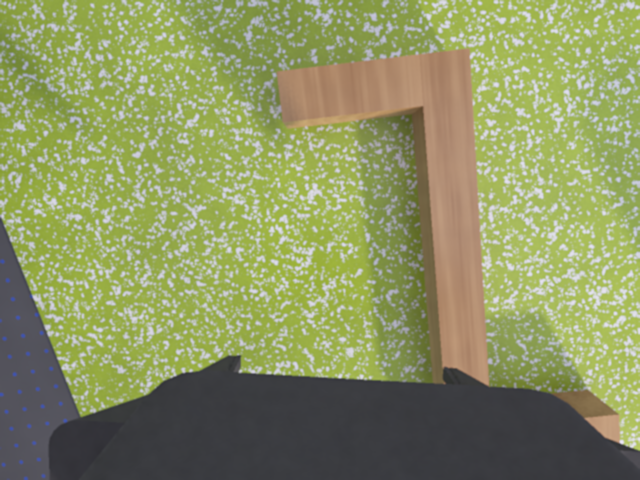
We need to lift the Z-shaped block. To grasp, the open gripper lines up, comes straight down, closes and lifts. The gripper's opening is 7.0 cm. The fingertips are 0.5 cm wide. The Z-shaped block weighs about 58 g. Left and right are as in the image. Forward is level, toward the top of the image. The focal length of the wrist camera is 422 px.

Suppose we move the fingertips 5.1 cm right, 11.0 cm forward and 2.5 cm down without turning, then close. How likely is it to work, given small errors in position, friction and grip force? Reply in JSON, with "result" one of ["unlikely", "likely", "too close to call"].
{"result": "unlikely"}

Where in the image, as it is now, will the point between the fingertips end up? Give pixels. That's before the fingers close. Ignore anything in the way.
[479, 54]

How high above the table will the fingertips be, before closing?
1.6 cm

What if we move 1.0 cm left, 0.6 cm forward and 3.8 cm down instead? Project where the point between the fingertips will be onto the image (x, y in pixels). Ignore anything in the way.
[316, 314]

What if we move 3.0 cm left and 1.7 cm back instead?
[257, 411]
